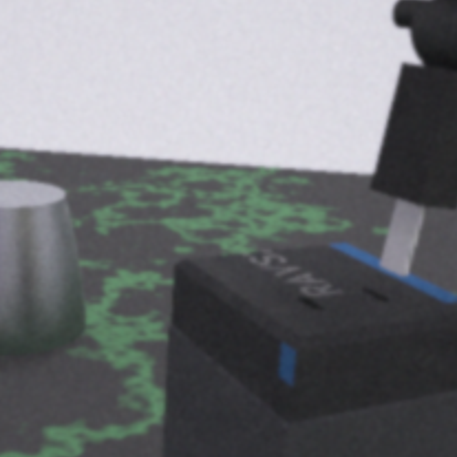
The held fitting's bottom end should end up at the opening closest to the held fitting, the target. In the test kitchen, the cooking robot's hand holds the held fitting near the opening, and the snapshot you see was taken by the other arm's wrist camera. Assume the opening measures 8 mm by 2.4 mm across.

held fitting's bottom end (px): (393, 270)
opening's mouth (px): (375, 294)
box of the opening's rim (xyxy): [361, 288, 390, 301]
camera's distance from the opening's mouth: 18.2 cm
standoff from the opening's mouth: 6.6 mm
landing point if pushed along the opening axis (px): (388, 302)
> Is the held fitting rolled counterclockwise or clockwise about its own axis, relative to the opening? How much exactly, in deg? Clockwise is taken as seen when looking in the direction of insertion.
Hard to tell from this view: probably between 18 degrees clockwise and 11 degrees counterclockwise. A closer look or another angle would help.
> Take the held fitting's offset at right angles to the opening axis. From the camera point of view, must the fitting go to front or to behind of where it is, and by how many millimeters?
To behind, 3.8 mm
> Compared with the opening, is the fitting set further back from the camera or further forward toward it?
Further forward
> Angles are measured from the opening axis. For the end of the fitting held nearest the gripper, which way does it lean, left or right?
right
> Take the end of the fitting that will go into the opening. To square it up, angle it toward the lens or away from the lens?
Away from the lens
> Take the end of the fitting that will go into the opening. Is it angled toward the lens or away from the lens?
Toward the lens
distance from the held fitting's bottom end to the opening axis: 4.7 mm
